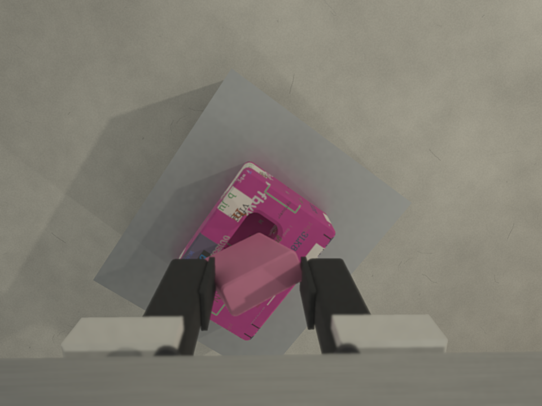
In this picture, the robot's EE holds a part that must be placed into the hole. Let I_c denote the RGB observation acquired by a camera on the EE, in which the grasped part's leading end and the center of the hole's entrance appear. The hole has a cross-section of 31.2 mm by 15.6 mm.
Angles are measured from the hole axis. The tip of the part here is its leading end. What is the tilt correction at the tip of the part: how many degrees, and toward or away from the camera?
13° toward the camera
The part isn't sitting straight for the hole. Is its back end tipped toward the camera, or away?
Toward
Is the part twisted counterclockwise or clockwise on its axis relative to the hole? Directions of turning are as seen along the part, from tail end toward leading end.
Clockwise
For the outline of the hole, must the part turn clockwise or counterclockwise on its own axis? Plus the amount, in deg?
34° counterclockwise
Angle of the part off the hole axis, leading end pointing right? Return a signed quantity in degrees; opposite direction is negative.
-16
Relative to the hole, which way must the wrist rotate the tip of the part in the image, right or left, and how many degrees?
Right, 16 degrees
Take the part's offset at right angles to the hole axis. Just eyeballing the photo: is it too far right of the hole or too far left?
It's too far left.
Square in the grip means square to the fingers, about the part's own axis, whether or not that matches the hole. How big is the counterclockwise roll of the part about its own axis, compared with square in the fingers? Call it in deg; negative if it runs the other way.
23
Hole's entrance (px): [246, 248]
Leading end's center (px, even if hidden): [236, 257]
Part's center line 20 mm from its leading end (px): [250, 270]
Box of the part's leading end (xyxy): [202, 233, 268, 282]
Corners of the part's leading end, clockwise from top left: [202, 261], [259, 233], [268, 254], [212, 282]
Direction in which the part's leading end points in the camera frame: [-0.33, -0.09, 0.94]
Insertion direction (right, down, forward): [-0.02, -0.27, 0.96]
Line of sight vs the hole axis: 23°
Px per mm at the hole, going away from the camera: 2.2
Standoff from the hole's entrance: 9.8 mm
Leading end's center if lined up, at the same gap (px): [245, 257]
